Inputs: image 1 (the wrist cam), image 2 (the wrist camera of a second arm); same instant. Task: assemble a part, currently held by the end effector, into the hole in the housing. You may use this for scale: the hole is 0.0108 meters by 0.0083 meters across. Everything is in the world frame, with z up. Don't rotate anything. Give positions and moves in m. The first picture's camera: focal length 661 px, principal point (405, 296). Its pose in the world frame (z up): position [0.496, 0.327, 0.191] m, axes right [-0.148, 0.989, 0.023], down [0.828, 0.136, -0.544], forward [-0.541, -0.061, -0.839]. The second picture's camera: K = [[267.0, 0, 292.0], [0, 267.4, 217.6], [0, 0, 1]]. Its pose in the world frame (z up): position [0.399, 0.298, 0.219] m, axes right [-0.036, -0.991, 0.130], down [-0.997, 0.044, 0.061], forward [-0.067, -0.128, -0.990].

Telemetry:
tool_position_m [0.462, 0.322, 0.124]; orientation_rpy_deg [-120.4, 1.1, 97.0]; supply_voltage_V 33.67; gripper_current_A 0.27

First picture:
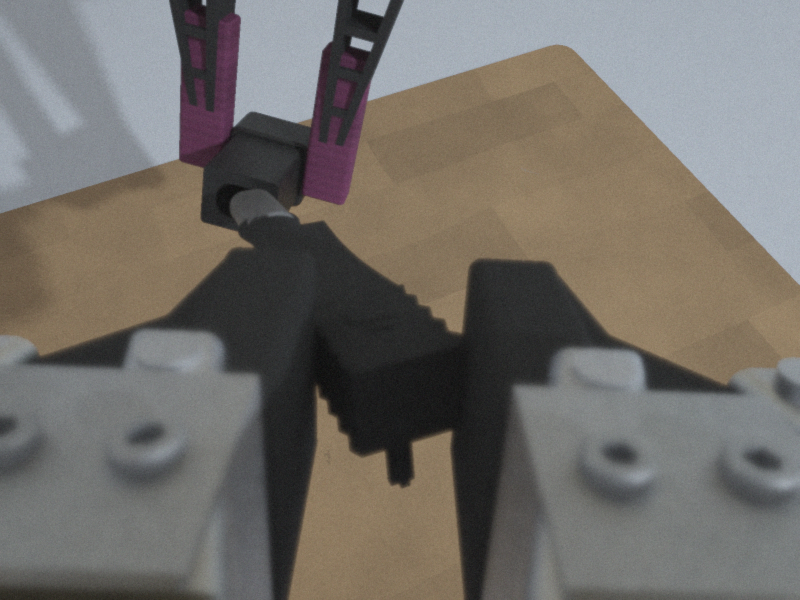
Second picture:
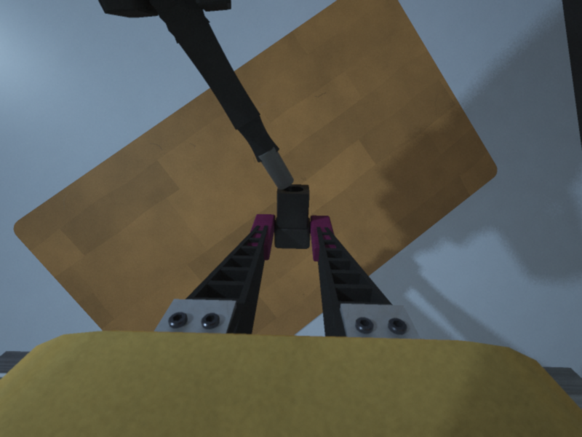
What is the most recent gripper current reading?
0.27 A
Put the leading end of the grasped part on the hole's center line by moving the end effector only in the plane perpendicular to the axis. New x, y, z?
[0.463, 0.318, 0.122]
